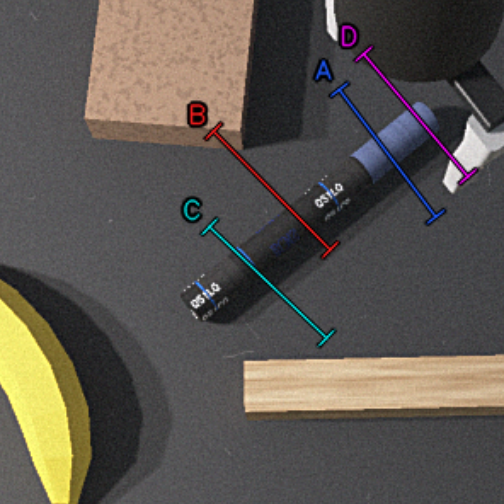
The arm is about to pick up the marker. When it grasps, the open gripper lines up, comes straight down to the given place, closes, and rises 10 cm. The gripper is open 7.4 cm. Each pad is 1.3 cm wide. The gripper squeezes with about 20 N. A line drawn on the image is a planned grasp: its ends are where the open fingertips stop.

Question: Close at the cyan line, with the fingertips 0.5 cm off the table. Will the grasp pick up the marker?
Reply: Yes
